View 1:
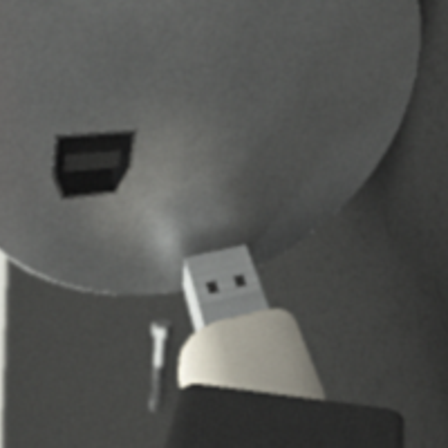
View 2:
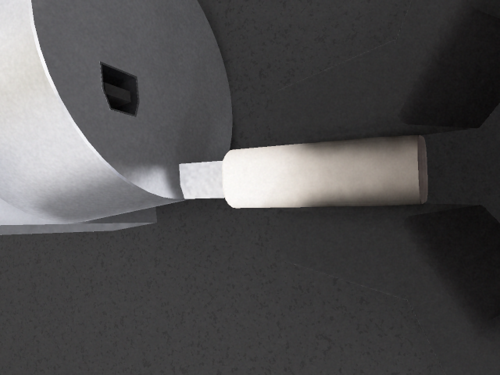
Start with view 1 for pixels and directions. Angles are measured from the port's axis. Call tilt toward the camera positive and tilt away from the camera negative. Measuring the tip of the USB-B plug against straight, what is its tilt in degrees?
+8°
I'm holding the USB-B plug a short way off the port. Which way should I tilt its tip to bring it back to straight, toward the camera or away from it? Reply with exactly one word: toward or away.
away
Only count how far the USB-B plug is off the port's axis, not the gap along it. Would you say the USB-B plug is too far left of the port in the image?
No
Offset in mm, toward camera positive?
-21.4 mm
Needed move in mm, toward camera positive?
21.4 mm
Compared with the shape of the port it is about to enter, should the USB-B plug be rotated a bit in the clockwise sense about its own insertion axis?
Yes
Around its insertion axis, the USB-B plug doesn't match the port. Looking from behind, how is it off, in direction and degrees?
Counter-clockwise by 6°
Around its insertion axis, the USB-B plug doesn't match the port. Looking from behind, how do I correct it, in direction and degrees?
Clockwise by 6°
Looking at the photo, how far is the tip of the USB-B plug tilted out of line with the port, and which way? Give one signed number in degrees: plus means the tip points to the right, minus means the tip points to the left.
3°
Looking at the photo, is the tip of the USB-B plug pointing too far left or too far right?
It's pointing too far right.
